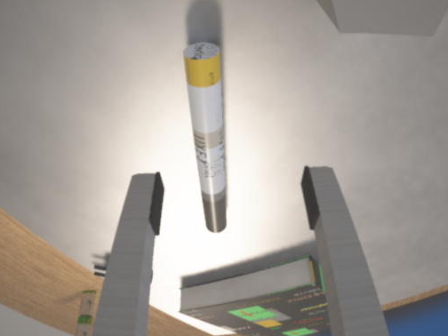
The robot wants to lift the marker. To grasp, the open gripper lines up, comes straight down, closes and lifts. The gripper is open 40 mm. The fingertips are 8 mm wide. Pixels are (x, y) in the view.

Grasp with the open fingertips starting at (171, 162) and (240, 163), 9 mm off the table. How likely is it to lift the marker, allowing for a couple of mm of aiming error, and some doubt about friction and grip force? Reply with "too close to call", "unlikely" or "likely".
too close to call
